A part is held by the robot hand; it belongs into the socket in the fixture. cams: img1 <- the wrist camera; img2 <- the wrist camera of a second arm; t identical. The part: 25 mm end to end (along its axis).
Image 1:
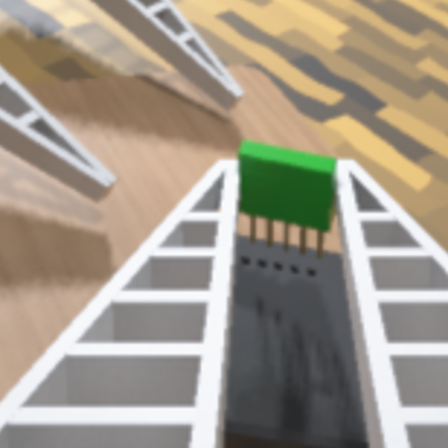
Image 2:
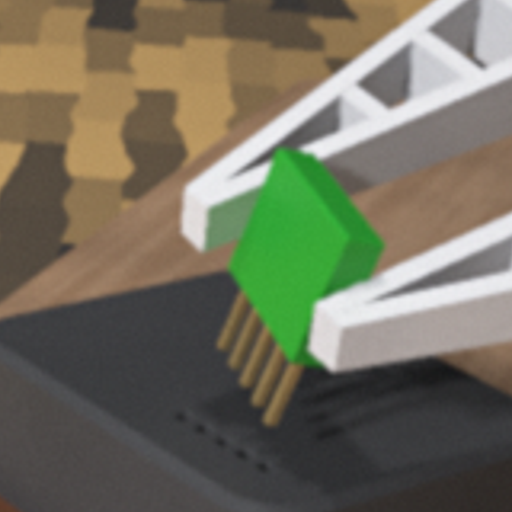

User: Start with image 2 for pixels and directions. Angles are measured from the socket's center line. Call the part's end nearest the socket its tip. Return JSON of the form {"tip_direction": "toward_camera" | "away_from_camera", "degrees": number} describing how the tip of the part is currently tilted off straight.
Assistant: {"tip_direction": "away_from_camera", "degrees": 6}
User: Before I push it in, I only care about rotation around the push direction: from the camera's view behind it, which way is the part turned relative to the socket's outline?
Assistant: Clockwise
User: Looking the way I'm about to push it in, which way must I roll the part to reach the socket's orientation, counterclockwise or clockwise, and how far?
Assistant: Counterclockwise, 17°.
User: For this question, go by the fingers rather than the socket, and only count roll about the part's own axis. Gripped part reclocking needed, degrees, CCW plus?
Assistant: +17°
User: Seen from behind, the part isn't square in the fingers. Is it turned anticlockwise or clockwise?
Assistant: clockwise
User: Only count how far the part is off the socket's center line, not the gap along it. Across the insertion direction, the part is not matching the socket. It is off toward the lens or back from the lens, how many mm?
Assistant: Back from the lens, 1 mm.
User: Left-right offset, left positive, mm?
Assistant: -2 mm
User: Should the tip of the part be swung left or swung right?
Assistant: It should be swung right.
